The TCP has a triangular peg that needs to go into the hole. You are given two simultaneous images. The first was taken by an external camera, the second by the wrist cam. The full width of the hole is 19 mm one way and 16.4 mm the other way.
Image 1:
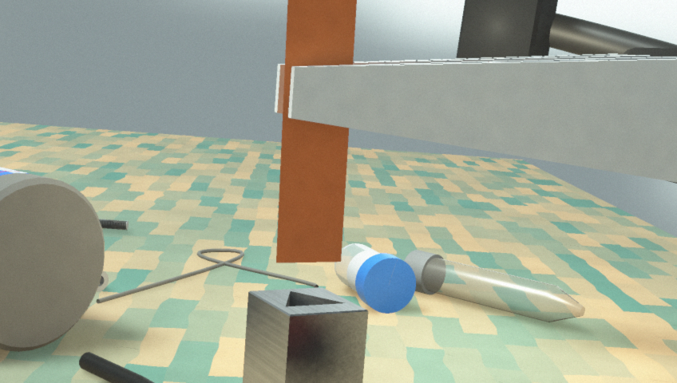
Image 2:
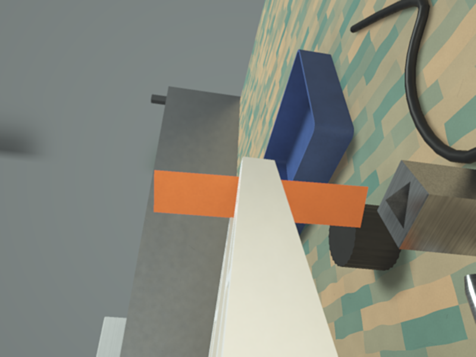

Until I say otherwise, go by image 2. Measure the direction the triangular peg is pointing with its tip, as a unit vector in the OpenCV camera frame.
[1.00, 0.08, 0.02]

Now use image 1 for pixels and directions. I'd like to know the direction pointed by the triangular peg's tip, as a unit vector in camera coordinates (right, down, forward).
[-0.06, 0.97, 0.24]

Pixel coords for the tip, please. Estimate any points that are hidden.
(304, 256)

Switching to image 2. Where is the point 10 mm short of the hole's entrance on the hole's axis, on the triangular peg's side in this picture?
(376, 200)

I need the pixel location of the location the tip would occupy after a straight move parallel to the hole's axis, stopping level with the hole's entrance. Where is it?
(390, 206)

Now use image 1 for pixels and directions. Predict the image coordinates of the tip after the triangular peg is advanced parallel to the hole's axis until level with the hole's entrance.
(301, 305)

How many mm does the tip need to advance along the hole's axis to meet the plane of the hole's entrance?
13.7 mm

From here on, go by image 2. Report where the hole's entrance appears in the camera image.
(399, 203)

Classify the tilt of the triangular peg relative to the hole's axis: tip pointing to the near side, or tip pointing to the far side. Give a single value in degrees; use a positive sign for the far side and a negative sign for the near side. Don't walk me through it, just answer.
-6

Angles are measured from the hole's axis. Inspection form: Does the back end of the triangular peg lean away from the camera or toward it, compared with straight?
The back end leans 6° away from the camera.

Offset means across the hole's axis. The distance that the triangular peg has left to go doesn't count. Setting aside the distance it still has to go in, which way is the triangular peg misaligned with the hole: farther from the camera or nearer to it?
Farther

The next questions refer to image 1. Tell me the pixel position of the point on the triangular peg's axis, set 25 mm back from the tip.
(309, 167)

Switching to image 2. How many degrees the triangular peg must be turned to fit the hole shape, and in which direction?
15° counterclockwise

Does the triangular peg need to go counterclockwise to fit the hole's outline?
Yes

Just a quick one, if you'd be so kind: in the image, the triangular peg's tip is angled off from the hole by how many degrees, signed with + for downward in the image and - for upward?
-2°

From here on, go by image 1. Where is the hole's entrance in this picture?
(307, 300)

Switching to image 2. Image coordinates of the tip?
(360, 202)

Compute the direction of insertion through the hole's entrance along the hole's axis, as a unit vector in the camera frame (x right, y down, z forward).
[0.99, 0.11, 0.12]

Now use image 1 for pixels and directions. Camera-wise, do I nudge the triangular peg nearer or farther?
farther

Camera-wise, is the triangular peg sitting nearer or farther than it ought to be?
nearer
